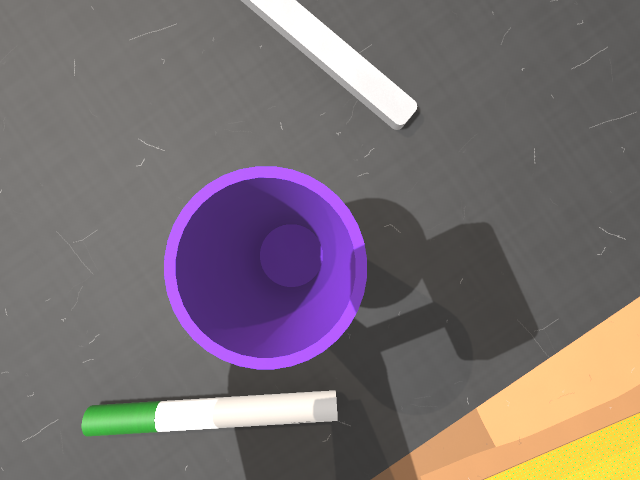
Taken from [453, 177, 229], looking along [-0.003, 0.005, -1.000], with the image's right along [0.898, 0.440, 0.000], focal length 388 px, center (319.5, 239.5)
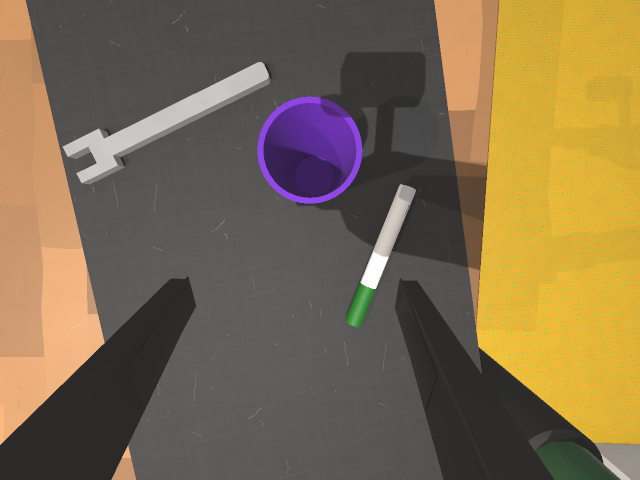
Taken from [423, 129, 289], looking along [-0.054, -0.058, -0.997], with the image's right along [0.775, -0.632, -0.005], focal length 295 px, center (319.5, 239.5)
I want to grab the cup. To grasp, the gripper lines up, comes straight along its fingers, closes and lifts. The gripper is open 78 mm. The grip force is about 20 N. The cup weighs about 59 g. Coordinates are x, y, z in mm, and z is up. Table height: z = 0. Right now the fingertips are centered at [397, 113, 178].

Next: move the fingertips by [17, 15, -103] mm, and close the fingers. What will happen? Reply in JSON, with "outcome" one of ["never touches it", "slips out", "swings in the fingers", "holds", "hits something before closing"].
{"outcome": "never touches it"}
